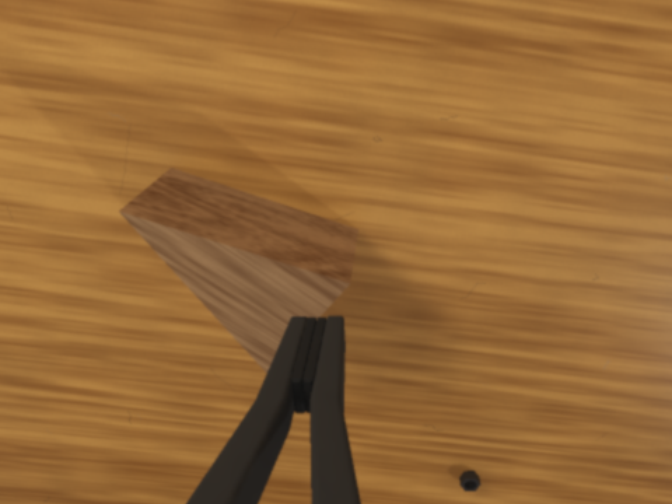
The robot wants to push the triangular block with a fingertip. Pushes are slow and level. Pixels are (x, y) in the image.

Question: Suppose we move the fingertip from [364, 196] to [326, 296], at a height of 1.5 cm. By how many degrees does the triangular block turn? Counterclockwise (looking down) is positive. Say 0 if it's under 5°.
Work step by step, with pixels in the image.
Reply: In the image, it goes mostly down.
The center of mass is at [263, 262]. Projected to the push's height, it's at [267, 254].
The push's line passes right of the center of mass.
Pushing down, right of the center of mass, turns it clockwise.
Answer: -44
